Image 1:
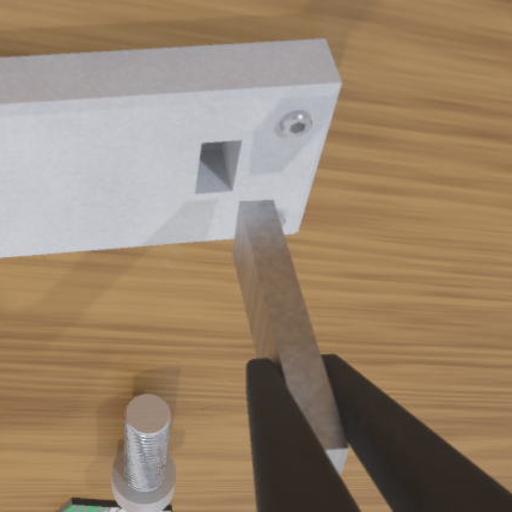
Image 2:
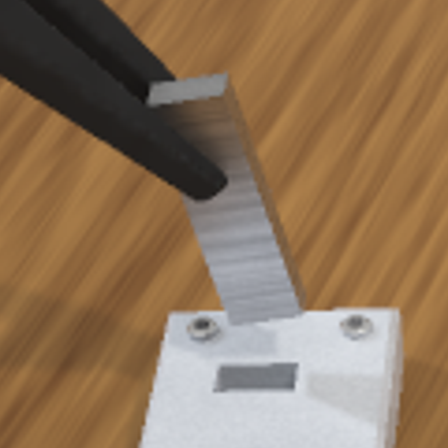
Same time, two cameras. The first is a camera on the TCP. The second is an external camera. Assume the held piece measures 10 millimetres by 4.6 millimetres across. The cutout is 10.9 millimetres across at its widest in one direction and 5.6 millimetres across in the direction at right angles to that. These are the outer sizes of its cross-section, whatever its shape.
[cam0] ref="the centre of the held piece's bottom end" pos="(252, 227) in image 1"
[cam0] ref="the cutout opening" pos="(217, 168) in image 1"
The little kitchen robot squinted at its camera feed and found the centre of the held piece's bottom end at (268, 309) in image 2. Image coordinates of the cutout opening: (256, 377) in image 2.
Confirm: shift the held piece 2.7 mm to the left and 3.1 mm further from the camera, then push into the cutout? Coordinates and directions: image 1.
Not yet. That move goes the wrong way. Swing the held piece's back end 10° further from the camera, pivoting on its tip. Shift the held piece 2.7 mm to the left and 3.1 mm nearer to the camera. Then slide it straight in.
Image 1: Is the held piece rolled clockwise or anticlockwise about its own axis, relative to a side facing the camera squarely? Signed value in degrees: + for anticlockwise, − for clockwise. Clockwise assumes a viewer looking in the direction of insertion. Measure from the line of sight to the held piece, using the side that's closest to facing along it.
-17
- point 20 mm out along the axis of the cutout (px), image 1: (246, 287)
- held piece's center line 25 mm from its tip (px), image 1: (292, 376)
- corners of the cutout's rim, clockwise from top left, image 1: (201, 142), (242, 140), (232, 191), (194, 194)
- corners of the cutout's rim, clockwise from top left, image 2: (218, 364), (298, 363), (294, 390), (213, 391)
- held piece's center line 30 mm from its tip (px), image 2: (205, 138)
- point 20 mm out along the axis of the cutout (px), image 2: (239, 263)
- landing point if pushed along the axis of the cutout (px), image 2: (275, 360)
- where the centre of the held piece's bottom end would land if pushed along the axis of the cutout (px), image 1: (239, 176)
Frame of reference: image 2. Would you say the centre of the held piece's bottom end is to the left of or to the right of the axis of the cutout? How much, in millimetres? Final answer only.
right, 2.9 mm
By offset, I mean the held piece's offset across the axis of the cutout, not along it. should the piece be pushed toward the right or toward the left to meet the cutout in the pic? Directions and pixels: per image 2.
toward the left
